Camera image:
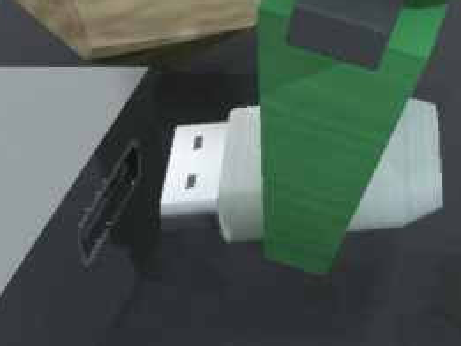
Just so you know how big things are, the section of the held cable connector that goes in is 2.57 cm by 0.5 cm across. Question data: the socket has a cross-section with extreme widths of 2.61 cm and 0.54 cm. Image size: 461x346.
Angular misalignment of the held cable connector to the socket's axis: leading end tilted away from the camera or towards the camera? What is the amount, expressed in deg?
Towards, 9 degrees
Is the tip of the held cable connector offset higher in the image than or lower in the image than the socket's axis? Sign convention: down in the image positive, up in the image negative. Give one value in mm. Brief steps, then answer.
Leading end at x=169, y=178, socket at x=111, y=200
Gap along the axis ≈ 9.4 mm
Pushed straight in, it lands at x=110, y=177
Its miss has a component of 22.8 px up in the image
Scale that way ≈ 6.7 px/mm
Offset = 22.8 / 6.7 = 3.4 mm
So: -3.4
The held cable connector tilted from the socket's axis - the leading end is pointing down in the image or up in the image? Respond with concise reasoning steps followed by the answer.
Leading end at x=169, y=178
30 mm back along its center line: x=368, y=160
If it were straight, that would be at x=364, y=180
The difference has a component of 20.8 px up in the image
At about 6.82 px/mm, that's 20.8 / 6.82 = 3.0 mm
Its tail end leans asin(3.0 / 30) = 6° that way, so its leading end points down in the image
So: Down
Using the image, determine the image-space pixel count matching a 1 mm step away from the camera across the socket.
2.3
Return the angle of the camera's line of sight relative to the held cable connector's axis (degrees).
81 degrees
